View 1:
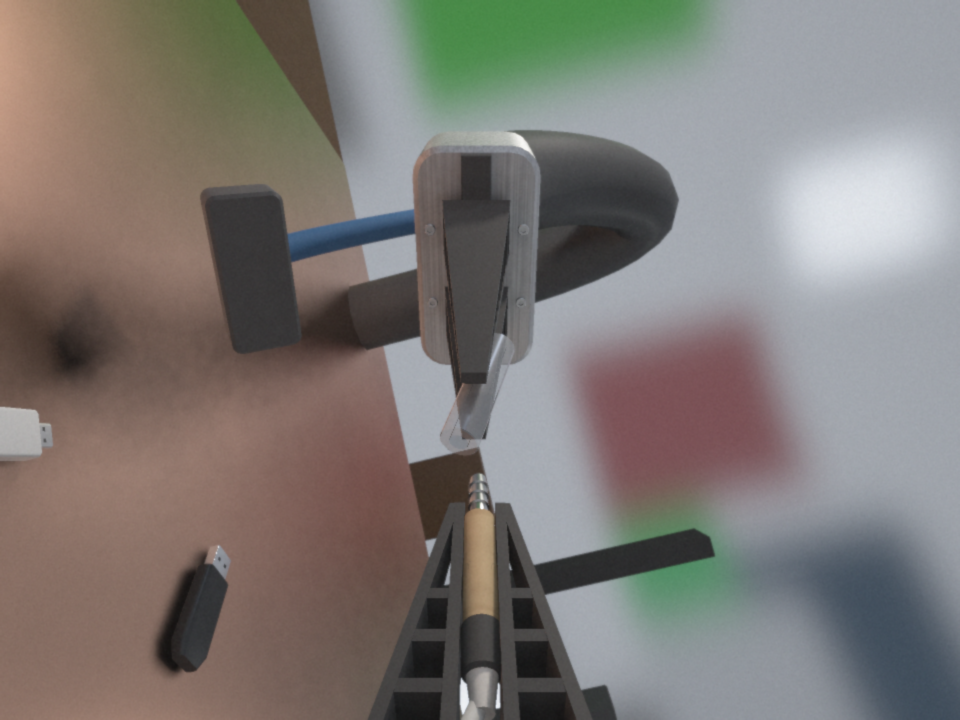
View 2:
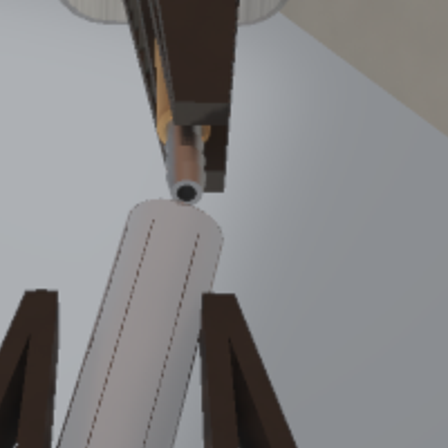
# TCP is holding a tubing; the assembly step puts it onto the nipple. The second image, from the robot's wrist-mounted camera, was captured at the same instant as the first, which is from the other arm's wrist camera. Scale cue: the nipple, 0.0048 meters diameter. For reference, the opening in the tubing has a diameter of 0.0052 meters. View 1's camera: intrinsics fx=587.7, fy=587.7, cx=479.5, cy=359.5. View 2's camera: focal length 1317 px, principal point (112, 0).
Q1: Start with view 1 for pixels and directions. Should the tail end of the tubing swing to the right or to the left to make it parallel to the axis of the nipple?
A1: Left
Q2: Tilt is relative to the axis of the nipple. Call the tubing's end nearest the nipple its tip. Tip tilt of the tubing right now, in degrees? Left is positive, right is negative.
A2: +17°
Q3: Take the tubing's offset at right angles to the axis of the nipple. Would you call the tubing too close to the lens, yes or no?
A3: Yes
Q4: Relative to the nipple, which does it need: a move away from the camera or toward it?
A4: away
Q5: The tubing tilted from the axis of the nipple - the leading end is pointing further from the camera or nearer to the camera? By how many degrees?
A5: 14 degrees further
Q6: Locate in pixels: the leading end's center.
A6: (458, 442)
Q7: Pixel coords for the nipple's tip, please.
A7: (478, 479)
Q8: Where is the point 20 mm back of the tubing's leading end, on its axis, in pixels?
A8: (480, 390)
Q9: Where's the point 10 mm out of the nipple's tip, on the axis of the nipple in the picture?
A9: (477, 454)
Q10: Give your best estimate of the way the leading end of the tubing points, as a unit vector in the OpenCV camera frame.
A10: [-0.28, 0.63, -0.72]
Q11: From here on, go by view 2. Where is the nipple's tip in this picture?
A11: (186, 193)
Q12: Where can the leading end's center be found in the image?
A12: (175, 228)
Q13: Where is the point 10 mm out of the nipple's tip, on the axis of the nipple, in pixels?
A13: (189, 246)
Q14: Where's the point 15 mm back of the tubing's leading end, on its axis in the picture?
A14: (142, 349)
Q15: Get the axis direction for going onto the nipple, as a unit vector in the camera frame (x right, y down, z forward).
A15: [0.02, -0.46, 0.89]
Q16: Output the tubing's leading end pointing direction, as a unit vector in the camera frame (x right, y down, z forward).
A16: [0.25, -0.68, 0.68]
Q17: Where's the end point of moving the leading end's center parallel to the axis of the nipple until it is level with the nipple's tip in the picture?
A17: (173, 158)
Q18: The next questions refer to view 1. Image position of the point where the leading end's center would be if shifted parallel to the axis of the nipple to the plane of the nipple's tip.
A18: (457, 474)
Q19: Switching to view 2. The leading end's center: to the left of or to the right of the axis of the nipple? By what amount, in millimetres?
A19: 1 mm left
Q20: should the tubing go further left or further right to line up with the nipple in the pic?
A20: further right
